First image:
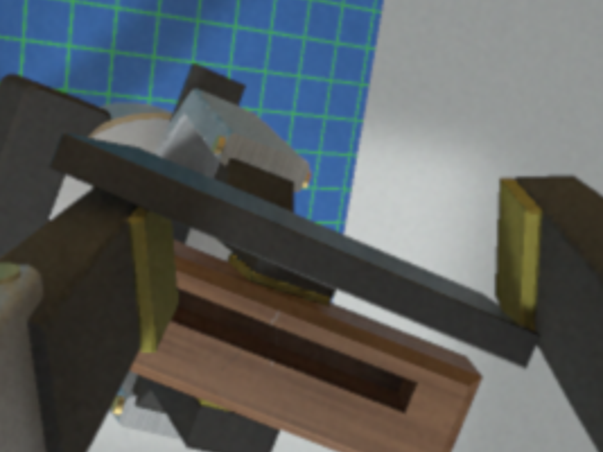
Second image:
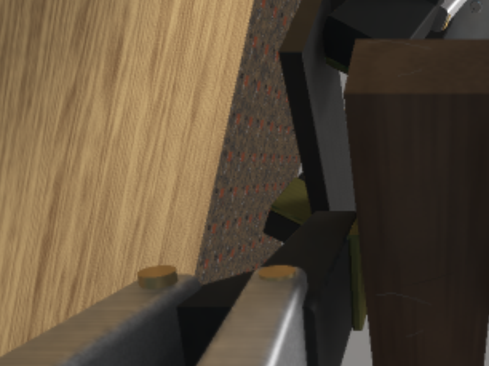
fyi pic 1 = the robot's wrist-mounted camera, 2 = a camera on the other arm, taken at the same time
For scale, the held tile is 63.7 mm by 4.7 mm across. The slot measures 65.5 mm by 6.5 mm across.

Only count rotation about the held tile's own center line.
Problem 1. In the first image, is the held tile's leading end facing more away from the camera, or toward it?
Away
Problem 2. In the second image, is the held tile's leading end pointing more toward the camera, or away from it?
Toward
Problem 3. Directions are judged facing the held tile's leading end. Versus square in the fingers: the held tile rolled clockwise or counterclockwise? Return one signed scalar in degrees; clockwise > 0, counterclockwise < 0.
-24
